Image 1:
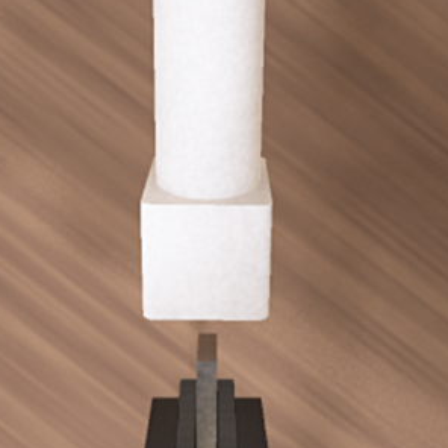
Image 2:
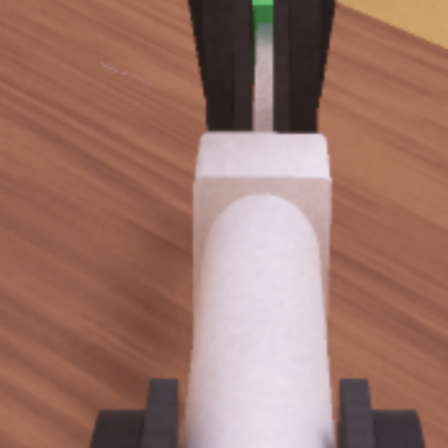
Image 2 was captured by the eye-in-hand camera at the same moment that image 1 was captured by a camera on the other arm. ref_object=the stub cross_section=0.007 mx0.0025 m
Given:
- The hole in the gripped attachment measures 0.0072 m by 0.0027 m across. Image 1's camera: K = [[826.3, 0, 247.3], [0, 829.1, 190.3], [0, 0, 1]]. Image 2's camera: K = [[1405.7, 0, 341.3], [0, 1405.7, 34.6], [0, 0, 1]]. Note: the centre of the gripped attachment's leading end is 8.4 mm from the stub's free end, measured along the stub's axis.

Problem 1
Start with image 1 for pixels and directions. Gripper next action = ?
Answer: It's lined up and straight, so slide it straight on.
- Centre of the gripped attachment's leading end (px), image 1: (207, 285)
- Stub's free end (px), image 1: (207, 347)
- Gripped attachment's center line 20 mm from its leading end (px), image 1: (208, 124)
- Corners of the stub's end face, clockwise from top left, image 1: (198, 333), (217, 333), (216, 361), (196, 361)
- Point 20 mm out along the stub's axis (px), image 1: (208, 194)
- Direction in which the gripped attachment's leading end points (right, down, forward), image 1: [-0.02, 0.95, 0.32]
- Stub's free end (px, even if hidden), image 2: (262, 182)
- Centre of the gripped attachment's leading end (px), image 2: (262, 210)
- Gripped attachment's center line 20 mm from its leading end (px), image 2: (260, 288)
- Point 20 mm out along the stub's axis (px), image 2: (261, 253)
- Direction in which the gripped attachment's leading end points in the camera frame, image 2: [-0.05, -0.27, 0.96]
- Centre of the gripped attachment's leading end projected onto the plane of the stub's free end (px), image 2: (262, 182)
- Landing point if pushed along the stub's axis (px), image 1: (207, 347)
